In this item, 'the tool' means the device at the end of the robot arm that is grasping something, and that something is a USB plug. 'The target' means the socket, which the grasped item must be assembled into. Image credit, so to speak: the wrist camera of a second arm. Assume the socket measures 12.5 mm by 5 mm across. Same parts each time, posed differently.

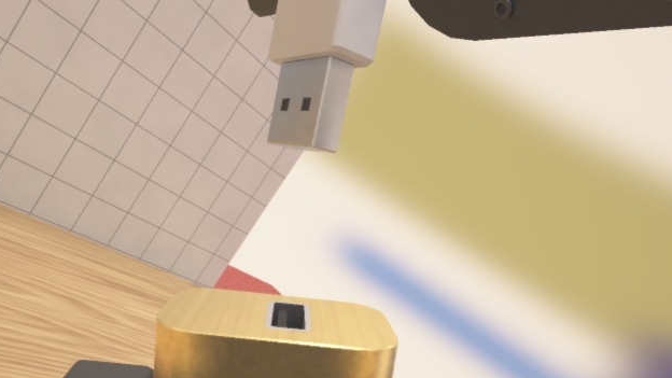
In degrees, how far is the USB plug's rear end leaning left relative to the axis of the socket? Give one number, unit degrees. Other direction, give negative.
-5
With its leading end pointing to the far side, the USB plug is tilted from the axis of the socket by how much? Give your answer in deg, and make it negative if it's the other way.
-3
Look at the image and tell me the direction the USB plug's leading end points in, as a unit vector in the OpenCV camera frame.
[-0.20, 0.97, 0.16]
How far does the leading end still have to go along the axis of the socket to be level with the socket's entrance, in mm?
25.0 mm

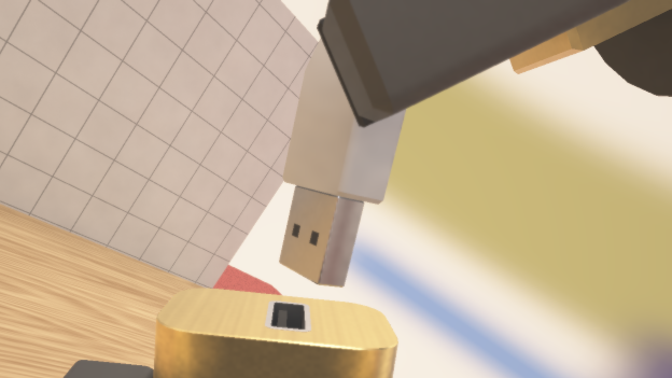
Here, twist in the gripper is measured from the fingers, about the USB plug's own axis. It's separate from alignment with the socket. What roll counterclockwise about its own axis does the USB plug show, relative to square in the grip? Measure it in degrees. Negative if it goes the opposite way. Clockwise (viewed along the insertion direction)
28
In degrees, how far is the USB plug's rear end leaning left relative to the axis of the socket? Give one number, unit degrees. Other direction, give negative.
-6
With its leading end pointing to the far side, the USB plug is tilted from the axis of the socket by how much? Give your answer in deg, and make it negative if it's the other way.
-2
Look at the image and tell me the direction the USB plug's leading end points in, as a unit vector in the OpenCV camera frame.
[-0.21, 0.96, 0.18]
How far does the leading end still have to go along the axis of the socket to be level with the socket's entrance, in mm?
7.4 mm

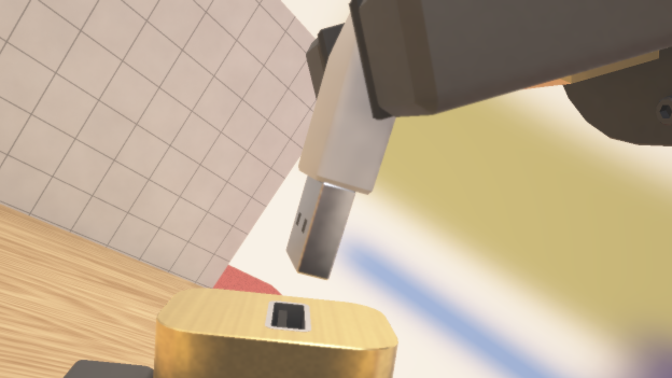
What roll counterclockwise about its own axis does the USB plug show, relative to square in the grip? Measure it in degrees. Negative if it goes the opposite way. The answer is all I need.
0
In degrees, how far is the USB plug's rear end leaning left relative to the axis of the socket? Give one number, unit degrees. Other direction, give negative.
-10
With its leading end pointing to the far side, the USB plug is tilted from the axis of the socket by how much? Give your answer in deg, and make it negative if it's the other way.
0
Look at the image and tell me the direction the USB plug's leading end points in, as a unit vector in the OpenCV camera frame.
[-0.28, 0.93, 0.23]
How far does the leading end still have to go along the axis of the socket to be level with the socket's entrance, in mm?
9.2 mm

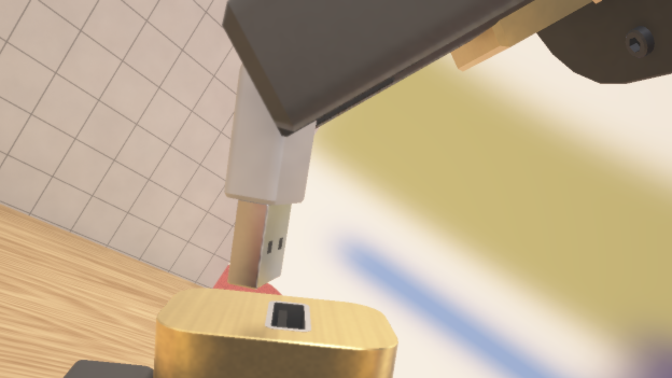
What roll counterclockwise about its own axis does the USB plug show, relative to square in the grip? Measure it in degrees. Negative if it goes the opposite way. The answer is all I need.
-15
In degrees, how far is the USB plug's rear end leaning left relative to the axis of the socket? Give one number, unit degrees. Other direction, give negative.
-3
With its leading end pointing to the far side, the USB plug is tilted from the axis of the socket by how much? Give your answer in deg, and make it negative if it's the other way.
-1
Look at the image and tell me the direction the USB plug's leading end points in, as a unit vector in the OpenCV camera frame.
[-0.15, 0.97, 0.19]
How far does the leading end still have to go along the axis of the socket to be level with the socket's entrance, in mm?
5.2 mm

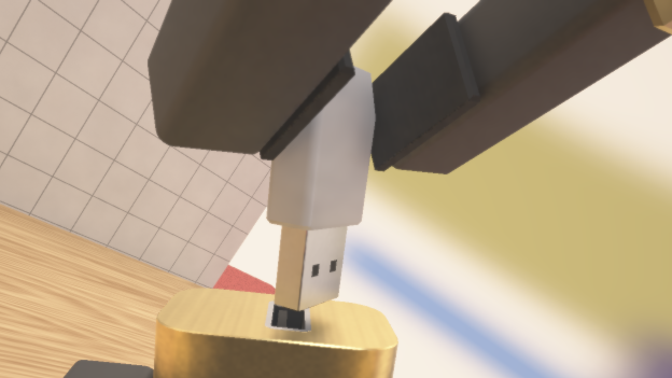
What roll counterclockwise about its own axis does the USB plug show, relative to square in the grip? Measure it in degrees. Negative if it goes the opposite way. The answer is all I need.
26
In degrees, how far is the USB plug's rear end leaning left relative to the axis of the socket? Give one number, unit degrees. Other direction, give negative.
0
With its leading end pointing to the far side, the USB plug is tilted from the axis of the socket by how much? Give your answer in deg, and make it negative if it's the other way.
0
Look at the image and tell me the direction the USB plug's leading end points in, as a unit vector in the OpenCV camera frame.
[-0.10, 0.97, 0.22]
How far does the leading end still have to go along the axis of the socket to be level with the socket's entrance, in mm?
2.4 mm

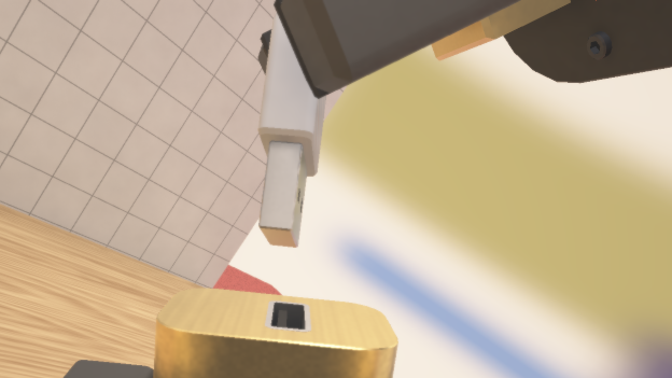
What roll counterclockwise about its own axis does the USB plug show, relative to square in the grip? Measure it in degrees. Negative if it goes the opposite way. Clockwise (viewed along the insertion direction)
-16
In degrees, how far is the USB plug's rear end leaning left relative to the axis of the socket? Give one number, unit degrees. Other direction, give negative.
-1
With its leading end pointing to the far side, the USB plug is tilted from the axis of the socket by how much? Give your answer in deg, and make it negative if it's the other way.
-20
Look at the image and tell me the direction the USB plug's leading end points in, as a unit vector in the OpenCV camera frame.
[-0.12, 0.98, -0.13]
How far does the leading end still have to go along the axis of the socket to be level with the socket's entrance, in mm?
12.3 mm

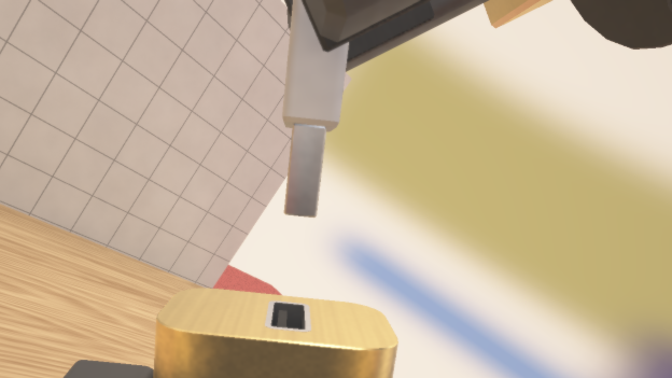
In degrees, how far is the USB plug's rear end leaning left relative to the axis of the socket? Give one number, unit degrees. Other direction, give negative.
0
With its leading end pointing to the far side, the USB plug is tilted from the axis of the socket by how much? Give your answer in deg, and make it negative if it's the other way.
0
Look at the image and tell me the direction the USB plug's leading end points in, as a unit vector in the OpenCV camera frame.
[-0.10, 0.97, 0.22]
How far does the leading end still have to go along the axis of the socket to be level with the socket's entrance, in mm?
15.9 mm

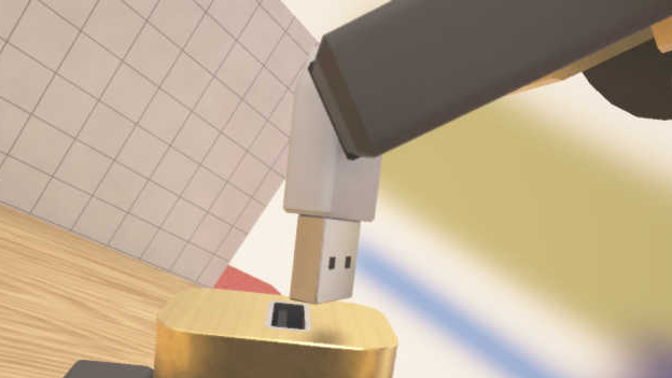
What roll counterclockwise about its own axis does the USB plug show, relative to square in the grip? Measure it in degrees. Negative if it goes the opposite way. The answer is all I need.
-31
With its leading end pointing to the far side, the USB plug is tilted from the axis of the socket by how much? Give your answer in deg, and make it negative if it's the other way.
-7
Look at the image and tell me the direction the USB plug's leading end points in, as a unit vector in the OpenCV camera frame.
[-0.10, 0.99, 0.10]
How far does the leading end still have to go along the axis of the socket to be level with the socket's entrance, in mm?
3.7 mm
